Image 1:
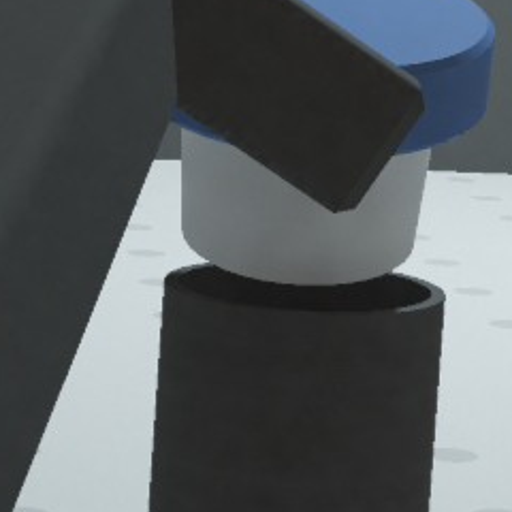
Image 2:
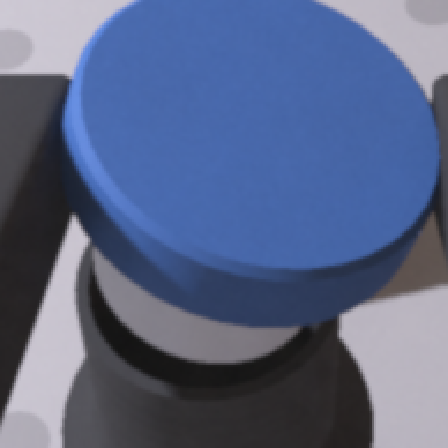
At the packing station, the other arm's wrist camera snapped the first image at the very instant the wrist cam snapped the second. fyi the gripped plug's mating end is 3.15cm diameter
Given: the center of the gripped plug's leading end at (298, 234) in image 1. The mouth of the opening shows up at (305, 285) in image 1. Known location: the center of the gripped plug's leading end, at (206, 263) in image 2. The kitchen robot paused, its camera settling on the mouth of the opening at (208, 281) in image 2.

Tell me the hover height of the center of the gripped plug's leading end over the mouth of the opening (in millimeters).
6.5 mm
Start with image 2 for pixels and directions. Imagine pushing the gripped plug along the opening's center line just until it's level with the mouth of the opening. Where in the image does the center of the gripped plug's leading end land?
(208, 290)
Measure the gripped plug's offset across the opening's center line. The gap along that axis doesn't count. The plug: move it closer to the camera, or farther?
Farther
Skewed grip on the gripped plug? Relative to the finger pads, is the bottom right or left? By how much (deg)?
left, 15°
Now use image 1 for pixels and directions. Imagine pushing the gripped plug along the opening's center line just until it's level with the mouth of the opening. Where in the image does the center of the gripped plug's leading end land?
(294, 285)
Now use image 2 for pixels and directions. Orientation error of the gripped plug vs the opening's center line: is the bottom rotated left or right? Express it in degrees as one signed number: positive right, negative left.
-15
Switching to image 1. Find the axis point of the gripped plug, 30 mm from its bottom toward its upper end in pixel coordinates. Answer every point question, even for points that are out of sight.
(318, 13)
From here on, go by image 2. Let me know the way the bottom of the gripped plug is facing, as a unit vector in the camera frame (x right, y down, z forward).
[-0.25, 0.62, 0.74]
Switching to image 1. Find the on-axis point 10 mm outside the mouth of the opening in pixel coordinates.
(311, 208)
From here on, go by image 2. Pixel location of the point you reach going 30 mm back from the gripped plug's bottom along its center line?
(262, 118)
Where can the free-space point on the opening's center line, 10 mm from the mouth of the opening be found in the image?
(205, 238)
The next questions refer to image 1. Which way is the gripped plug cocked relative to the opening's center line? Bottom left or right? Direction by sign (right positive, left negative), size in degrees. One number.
-1
